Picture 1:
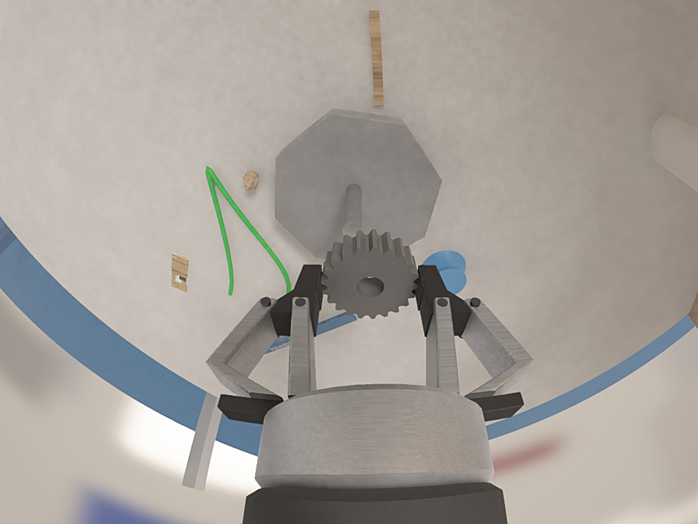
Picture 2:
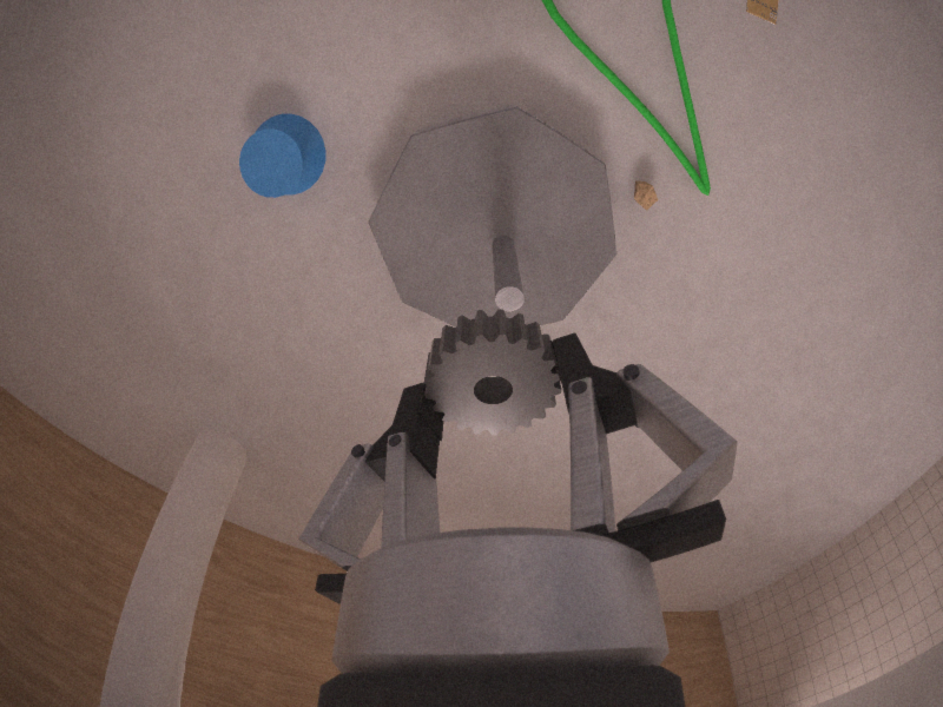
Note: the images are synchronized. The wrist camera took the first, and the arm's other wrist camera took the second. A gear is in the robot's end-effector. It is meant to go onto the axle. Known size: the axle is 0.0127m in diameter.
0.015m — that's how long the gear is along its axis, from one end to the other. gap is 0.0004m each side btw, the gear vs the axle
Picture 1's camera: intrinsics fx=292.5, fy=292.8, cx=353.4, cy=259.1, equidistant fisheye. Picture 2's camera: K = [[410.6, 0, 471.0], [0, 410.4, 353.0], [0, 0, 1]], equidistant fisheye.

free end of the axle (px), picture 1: (352, 230)
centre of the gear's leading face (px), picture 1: (369, 267)
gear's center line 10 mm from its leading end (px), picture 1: (370, 280)
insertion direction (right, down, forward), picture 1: [0.02, -0.62, 0.78]
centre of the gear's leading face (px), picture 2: (492, 363)
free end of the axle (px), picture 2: (509, 299)
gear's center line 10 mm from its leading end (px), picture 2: (492, 381)
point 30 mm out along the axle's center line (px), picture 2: (514, 340)
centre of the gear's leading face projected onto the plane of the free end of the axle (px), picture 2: (490, 309)
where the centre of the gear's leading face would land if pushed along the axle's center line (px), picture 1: (367, 229)
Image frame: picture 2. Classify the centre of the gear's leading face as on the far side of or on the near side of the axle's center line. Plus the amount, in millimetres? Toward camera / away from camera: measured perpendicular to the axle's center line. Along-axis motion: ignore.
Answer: far side, 4.3 mm
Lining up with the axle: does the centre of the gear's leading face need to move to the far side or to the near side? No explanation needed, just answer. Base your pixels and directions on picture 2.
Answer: near side
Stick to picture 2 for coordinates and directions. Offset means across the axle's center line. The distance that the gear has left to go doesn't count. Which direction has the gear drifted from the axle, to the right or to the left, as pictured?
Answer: It has drifted to the left.
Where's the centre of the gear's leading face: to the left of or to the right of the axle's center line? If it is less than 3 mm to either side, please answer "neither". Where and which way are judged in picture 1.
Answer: right
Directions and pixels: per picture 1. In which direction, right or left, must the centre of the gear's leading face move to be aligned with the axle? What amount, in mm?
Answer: left, 9.7 mm
